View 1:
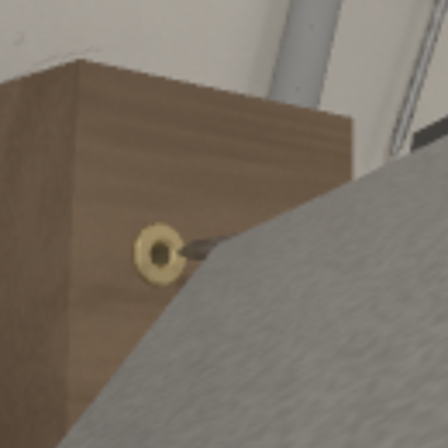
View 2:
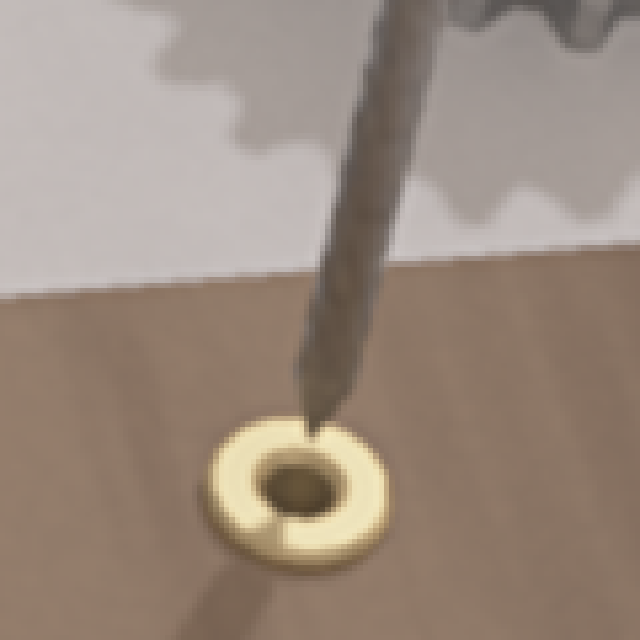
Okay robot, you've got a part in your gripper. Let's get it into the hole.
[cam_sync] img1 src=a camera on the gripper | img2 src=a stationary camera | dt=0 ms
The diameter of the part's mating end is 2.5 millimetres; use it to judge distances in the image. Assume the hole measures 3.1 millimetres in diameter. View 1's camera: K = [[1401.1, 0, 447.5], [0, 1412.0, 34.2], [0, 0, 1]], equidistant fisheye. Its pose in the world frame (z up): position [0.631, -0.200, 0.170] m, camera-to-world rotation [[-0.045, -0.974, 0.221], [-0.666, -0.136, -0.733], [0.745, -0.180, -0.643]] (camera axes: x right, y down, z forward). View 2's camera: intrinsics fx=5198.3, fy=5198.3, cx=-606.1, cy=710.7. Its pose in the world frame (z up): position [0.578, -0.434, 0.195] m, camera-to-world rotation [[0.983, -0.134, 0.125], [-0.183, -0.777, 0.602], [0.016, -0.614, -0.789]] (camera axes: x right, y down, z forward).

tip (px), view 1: (177, 252)
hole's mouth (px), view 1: (162, 254)
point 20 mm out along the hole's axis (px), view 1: (268, 242)
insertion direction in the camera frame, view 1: [-0.74, 0.18, 0.64]
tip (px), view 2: (310, 438)
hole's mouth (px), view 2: (300, 483)
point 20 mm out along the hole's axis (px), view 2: (380, 146)
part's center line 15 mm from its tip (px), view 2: (371, 184)
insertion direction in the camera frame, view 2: [-0.02, 0.61, 0.79]
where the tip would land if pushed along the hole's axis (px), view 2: (300, 484)
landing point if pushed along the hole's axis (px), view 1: (163, 254)
